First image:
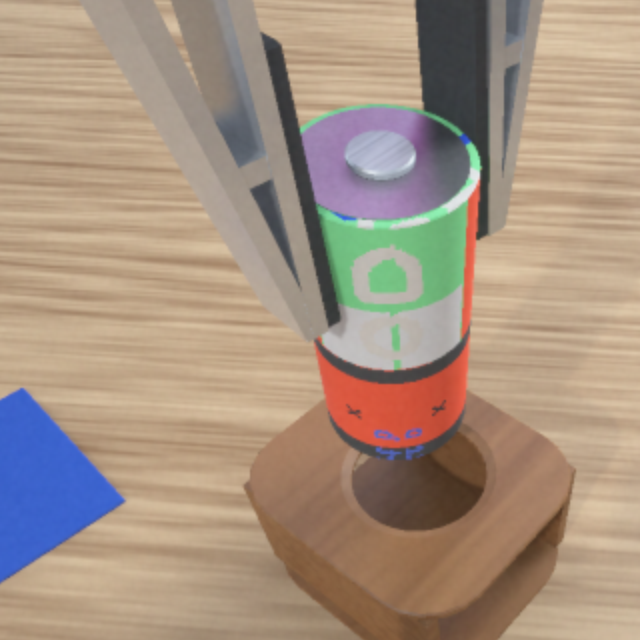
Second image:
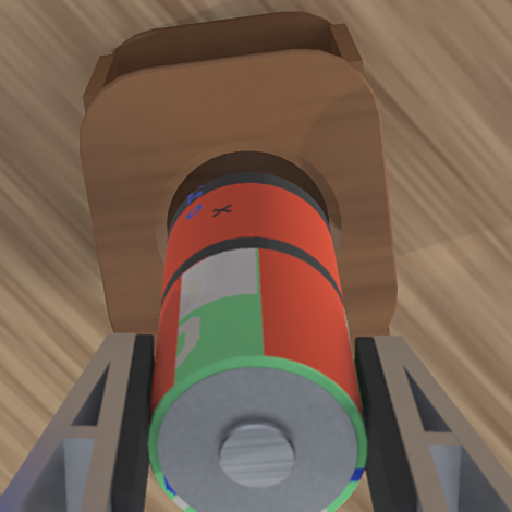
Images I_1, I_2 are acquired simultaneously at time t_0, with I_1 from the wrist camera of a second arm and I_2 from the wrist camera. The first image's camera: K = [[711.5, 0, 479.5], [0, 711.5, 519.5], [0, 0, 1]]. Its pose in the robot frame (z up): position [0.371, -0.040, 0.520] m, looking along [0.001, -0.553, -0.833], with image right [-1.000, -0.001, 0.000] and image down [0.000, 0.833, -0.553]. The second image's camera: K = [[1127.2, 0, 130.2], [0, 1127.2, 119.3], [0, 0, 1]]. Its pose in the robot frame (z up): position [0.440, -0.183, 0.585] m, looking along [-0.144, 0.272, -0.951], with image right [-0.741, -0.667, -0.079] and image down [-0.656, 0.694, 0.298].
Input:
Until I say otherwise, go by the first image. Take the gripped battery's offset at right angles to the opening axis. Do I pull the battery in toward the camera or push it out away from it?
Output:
Pull it in toward the camera, 4 mm.

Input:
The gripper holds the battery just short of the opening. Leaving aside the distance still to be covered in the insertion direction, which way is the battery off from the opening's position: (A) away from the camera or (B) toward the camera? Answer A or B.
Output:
A
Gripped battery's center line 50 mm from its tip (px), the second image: (256, 450)
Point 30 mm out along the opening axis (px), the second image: (251, 308)
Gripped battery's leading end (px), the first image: (397, 404)
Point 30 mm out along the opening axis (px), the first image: (406, 365)
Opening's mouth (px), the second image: (247, 229)

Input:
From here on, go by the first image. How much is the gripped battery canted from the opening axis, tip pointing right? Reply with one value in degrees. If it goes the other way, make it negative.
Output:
-2.7

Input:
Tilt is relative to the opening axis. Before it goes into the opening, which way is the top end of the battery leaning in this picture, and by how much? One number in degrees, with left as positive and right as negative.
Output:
-2.7°
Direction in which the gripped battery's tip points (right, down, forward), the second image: [0.08, -0.38, 0.92]

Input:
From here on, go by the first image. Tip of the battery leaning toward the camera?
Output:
No
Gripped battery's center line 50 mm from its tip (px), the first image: (380, 159)
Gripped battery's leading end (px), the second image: (249, 245)
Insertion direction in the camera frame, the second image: [0.08, -0.30, 0.95]
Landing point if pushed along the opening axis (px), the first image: (404, 460)
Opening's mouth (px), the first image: (418, 471)
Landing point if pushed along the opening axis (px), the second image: (247, 205)

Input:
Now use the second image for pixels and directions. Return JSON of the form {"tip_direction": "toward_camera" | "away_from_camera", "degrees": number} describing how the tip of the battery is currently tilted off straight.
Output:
{"tip_direction": "toward_camera", "degrees": 5.1}
